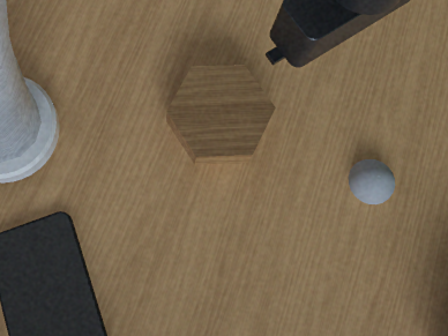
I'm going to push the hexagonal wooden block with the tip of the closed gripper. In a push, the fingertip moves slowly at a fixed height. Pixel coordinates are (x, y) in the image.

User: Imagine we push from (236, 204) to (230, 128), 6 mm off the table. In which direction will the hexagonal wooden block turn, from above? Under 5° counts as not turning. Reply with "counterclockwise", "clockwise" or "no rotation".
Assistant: counterclockwise
